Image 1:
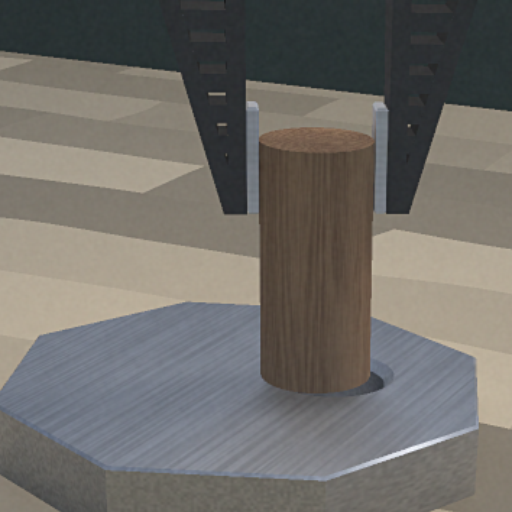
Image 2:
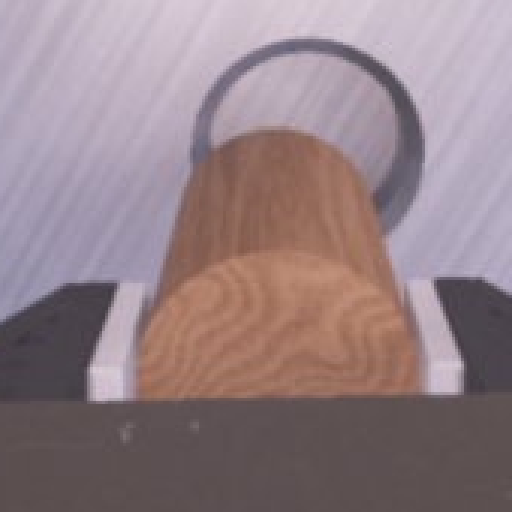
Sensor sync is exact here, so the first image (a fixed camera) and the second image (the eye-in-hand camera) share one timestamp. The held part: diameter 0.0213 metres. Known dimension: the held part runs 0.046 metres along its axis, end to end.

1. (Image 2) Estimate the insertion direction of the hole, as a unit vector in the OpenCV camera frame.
[-0.09, -0.26, 0.96]

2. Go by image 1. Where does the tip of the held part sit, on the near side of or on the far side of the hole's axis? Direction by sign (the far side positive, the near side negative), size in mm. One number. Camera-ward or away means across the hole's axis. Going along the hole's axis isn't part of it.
-7.4

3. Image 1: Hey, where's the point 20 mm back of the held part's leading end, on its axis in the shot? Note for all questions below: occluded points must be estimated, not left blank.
(315, 275)

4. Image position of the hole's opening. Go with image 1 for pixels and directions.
(330, 373)

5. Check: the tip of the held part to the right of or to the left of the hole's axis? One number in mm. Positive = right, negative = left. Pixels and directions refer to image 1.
-3.0

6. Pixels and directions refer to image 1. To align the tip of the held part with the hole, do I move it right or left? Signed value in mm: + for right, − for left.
3.0

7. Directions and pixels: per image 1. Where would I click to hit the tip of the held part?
(315, 373)

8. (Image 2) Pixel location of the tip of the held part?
(276, 224)

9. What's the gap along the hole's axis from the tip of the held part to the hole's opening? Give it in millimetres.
2.7 mm

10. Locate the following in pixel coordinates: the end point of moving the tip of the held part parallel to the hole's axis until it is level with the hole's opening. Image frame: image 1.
(315, 386)

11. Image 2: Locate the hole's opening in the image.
(308, 154)

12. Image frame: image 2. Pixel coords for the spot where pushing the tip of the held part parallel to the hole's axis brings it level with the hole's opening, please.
(276, 217)

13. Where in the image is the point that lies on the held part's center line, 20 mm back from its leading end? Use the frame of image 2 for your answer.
(277, 281)

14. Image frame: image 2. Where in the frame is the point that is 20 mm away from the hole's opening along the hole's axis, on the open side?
(316, 201)

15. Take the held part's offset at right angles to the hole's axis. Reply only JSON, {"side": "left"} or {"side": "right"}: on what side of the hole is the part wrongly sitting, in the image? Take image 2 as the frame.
{"side": "left"}

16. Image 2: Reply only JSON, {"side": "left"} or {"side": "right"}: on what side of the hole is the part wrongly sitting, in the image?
{"side": "left"}
